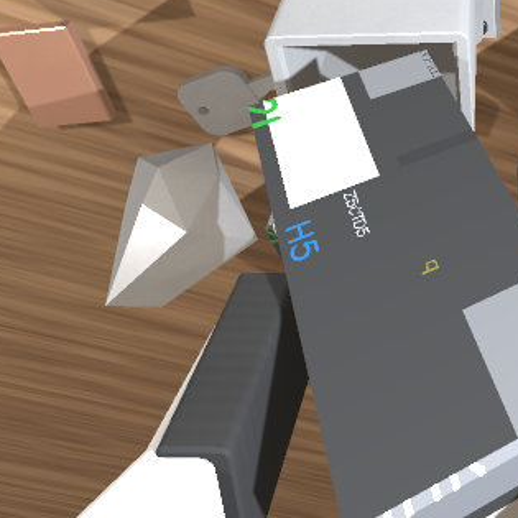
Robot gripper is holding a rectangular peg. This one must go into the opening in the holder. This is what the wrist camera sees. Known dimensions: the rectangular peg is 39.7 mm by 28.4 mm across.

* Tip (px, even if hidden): [348, 119]
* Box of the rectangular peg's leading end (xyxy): [254, 52, 428, 186]
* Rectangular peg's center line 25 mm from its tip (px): [380, 201]
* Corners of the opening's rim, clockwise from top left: [281, 49], [452, 45], [458, 131], [302, 135]
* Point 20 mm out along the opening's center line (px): [361, 157]
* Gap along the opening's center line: 0.0106 m
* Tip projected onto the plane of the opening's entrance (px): [355, 86]
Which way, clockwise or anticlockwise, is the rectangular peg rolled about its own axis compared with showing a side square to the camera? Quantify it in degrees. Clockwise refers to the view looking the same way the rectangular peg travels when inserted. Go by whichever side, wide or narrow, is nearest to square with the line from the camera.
7 degrees clockwise
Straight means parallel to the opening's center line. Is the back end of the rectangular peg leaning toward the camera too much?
Yes
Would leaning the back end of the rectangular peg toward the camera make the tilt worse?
Yes
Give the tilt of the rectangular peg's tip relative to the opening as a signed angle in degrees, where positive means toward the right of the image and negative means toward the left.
-23°
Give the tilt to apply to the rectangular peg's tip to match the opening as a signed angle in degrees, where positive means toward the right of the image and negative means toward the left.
+23°
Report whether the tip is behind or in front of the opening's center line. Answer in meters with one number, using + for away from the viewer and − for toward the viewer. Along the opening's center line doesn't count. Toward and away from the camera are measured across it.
-0.0010
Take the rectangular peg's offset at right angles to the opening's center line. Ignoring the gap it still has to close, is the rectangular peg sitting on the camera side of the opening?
Yes
